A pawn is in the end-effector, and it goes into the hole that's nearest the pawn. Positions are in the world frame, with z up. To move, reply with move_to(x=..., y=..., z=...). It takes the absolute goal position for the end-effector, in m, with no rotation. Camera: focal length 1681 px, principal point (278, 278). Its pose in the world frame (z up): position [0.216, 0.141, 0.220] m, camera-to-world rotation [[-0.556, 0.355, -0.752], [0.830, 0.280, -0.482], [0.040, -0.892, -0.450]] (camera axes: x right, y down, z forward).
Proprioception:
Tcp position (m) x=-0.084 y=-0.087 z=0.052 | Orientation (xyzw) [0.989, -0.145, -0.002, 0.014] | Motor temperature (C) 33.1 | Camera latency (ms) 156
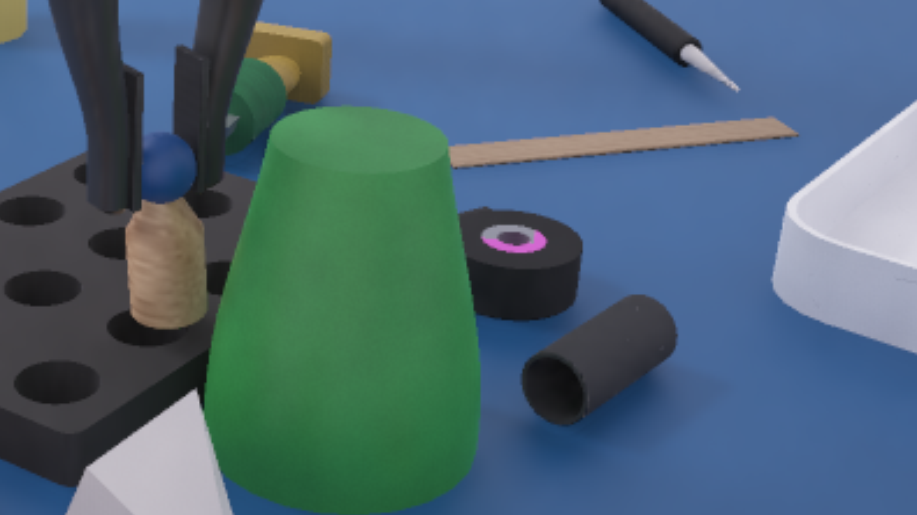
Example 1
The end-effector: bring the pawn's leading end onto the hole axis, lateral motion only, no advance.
move_to(x=-0.081, y=-0.092, z=0.052)

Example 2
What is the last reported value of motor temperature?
33.1 C

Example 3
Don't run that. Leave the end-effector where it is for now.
move_to(x=-0.084, y=-0.087, z=0.052)
